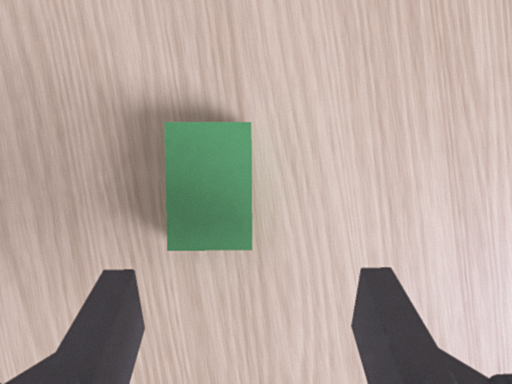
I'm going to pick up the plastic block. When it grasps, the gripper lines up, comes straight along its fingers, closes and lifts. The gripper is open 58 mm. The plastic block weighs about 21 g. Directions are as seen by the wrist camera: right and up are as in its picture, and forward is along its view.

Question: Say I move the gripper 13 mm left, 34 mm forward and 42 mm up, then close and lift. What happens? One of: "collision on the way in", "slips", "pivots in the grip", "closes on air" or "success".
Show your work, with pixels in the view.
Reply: Open fingertips: [131, 156] and [296, 156]
Their height above the table: 14 mm
Way in: clear.
The fingers overlap it by 9 mm from their tips.
Width at the pads: 29 mm
Once gripped, the pads press on it head-on.
Weight: about 21 g
Center of mass: [211, 185]
The pads can hold that.
Answer: success
